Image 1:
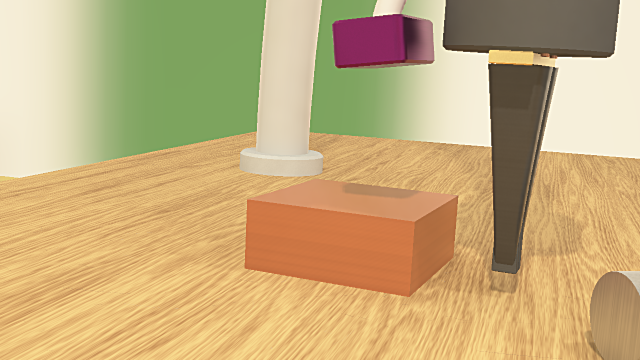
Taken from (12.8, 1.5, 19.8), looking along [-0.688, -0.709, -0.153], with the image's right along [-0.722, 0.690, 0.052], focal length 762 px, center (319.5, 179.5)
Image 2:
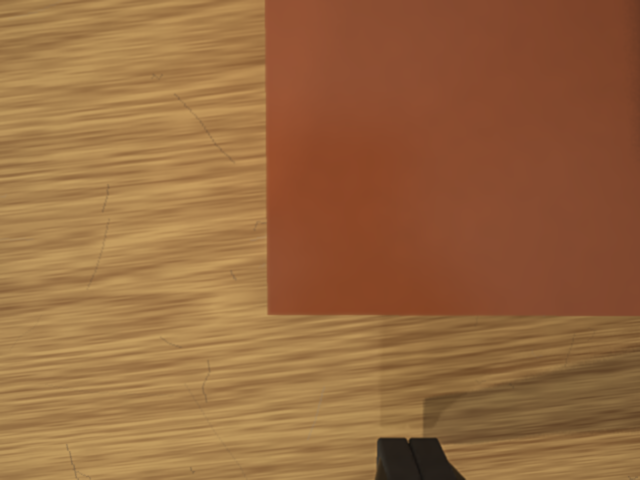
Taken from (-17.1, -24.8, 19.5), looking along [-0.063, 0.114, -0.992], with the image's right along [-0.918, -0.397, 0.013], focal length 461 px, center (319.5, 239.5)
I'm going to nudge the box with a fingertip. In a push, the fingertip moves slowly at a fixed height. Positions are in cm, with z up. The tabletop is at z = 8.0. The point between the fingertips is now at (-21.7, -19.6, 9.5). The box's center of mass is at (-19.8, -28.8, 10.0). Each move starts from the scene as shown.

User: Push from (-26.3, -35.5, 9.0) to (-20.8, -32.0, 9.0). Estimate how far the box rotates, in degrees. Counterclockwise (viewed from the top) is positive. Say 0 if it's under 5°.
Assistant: 16

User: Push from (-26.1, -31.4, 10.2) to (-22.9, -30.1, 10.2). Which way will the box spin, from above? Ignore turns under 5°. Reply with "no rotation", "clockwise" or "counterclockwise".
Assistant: no rotation

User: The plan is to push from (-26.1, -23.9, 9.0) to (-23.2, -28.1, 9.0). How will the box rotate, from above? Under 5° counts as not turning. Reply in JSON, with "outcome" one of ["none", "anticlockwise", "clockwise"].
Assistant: {"outcome": "anticlockwise"}

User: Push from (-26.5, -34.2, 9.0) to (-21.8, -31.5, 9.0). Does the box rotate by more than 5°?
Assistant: Yes.

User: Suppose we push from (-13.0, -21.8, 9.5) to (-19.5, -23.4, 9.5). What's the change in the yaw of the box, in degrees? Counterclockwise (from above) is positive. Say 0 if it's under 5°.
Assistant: 23

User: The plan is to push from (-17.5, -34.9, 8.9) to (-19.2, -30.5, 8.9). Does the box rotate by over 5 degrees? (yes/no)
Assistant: no

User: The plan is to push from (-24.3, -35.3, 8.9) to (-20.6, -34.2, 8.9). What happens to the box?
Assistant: It slides, and turns counterclockwise by about 20° (seen from above).

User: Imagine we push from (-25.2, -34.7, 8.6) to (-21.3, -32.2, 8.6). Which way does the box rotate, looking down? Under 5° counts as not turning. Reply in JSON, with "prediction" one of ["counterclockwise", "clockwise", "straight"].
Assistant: {"prediction": "counterclockwise"}

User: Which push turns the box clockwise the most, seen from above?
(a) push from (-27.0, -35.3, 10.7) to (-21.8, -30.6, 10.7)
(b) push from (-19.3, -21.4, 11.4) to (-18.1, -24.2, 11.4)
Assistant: (b)
